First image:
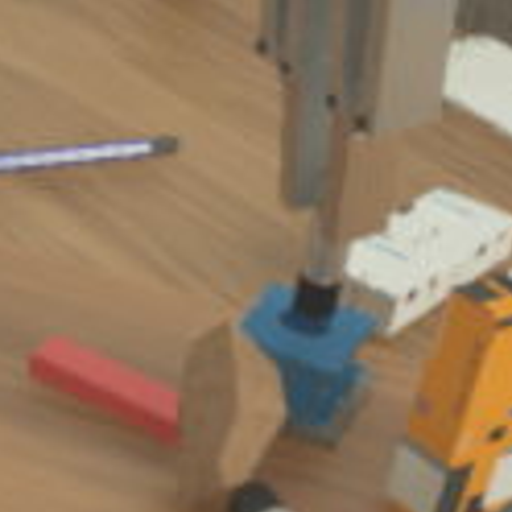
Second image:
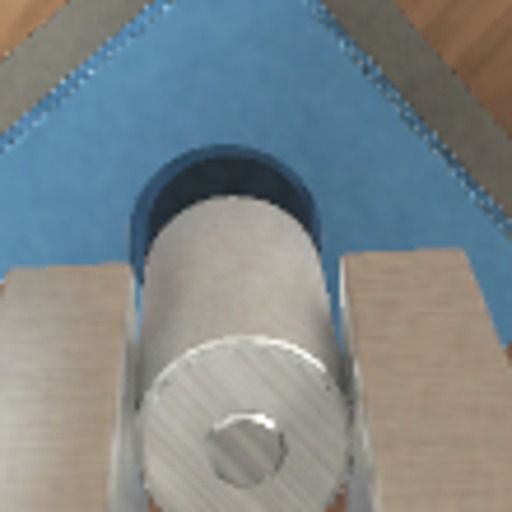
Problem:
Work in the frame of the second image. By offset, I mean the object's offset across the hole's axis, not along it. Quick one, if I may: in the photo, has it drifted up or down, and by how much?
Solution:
Up, 1.5 mm
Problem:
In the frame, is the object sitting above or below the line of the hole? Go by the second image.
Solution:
Above
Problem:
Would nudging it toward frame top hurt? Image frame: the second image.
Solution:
Yes
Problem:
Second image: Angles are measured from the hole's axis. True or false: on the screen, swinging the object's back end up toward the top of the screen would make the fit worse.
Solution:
False
